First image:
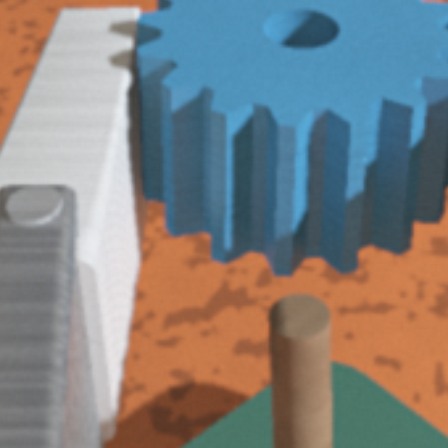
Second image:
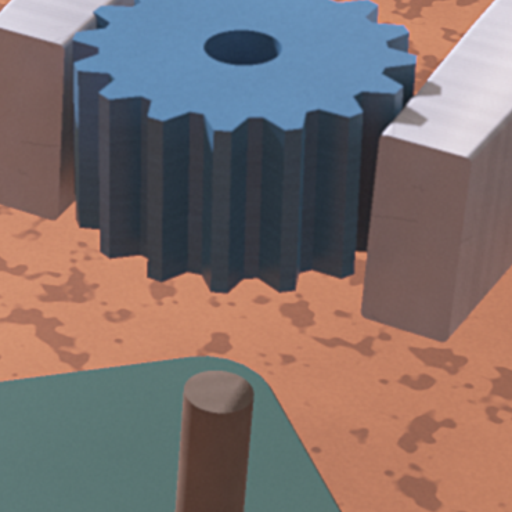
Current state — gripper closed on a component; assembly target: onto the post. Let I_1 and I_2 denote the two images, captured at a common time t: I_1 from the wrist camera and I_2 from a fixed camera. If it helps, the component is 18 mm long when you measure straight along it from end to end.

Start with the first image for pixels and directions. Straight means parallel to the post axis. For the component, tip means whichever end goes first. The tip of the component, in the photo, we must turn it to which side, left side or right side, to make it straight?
right
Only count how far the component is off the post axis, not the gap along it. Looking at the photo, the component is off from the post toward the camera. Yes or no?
Yes
